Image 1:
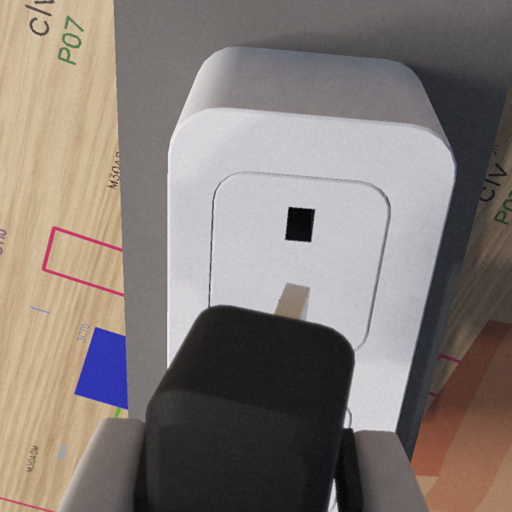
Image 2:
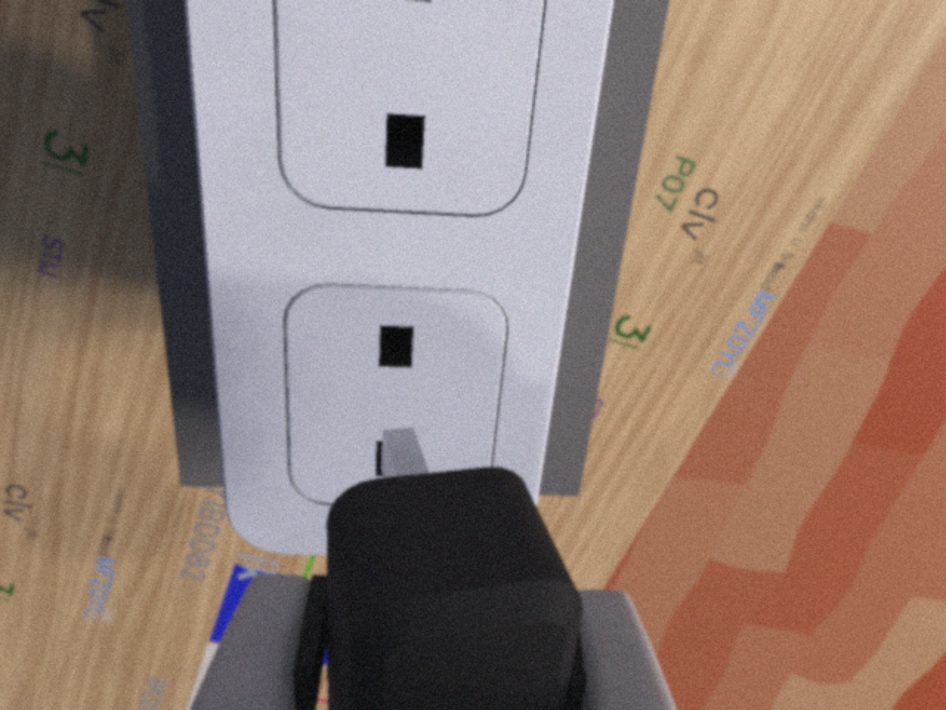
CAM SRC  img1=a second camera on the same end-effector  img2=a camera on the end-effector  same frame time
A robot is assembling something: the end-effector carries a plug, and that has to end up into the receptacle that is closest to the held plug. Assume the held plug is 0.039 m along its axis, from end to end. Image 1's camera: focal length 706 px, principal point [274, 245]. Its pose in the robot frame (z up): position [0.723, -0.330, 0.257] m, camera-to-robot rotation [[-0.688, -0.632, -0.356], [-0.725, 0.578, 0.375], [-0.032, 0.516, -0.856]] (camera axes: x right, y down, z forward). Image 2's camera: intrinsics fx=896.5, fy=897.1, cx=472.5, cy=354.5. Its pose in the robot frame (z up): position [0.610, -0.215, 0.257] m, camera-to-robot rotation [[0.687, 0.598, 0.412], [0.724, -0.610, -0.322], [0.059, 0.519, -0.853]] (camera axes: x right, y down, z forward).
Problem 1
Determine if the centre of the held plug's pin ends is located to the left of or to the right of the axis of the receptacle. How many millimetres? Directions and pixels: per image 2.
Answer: 0 mm

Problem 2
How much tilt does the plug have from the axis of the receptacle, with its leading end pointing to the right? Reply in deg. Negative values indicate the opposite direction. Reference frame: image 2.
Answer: -11.7

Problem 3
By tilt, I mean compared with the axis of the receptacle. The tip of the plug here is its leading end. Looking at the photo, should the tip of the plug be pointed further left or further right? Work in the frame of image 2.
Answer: It should be pointed further right.

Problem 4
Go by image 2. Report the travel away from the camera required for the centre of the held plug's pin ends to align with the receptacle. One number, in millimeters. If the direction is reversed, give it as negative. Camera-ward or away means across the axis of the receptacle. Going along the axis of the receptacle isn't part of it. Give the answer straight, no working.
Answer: 0

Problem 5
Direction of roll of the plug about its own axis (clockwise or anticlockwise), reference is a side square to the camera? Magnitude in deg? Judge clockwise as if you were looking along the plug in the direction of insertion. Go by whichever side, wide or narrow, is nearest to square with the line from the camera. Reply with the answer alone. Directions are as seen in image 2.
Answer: 14.1 degrees clockwise
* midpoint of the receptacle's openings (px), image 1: [294, 271]
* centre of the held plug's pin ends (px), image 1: [291, 350]
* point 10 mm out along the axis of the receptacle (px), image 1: [294, 300]
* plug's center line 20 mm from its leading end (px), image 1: [262, 433]
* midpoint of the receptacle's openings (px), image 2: [393, 405]
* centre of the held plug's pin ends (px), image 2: [393, 510]
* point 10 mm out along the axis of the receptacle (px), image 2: [392, 442]
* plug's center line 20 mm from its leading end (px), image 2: [425, 619]
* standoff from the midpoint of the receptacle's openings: 25 mm
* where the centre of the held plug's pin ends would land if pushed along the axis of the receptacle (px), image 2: [396, 406]
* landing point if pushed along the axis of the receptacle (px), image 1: [292, 270]

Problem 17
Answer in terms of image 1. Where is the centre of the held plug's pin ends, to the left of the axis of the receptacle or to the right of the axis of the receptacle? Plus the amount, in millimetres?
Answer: 0 mm

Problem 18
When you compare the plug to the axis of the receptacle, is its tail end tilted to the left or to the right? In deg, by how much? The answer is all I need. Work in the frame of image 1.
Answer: 11.6 degrees left

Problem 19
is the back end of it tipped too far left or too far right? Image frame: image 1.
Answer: left

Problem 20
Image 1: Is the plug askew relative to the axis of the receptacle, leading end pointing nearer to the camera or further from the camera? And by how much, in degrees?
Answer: 0.6 degrees further

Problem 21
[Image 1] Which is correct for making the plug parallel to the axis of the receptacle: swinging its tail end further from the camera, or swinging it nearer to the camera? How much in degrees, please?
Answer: 0.6 degrees further
